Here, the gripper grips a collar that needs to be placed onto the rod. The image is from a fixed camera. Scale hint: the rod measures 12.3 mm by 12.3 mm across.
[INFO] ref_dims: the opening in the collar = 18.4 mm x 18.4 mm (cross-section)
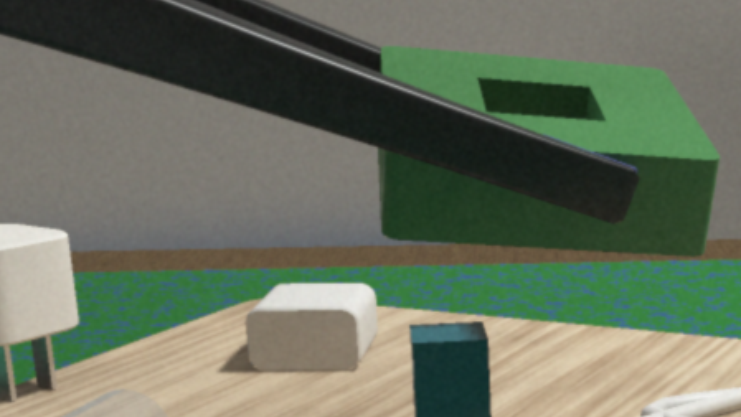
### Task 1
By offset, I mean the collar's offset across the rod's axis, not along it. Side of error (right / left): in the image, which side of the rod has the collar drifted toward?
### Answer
Right
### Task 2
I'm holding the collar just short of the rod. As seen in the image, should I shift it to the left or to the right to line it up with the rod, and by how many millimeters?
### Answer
To the left, 14.3 mm
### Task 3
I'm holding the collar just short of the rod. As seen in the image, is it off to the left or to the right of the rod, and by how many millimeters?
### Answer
To the right, 14.3 mm
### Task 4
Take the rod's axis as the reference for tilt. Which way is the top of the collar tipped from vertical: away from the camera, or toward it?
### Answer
toward
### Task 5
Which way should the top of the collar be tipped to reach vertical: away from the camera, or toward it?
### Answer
away
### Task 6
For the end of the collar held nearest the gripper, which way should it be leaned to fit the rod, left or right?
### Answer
left
